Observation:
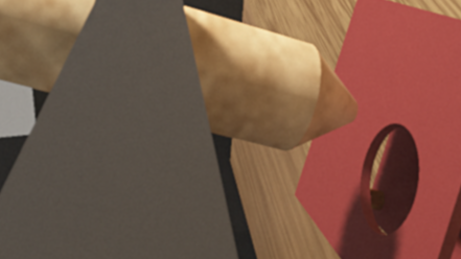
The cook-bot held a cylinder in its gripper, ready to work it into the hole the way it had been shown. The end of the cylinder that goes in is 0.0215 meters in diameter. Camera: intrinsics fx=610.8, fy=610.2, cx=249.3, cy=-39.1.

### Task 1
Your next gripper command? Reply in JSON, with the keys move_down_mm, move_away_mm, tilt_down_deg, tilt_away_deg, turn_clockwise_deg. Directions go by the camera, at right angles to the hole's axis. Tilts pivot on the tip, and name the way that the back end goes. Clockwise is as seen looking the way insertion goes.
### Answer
{"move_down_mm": 10.8, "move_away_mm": -1.3, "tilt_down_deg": 0, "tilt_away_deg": 0, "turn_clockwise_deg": 0}
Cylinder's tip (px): (352, 111)
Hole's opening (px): (387, 177)
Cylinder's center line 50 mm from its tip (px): (114, 46)
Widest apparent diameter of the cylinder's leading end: 22 px
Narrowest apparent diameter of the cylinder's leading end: 10 px
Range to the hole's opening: 13.4 cm
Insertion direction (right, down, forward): [0.92, 0.30, 0.25]
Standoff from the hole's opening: 10 mm
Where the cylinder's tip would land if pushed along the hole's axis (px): (394, 123)
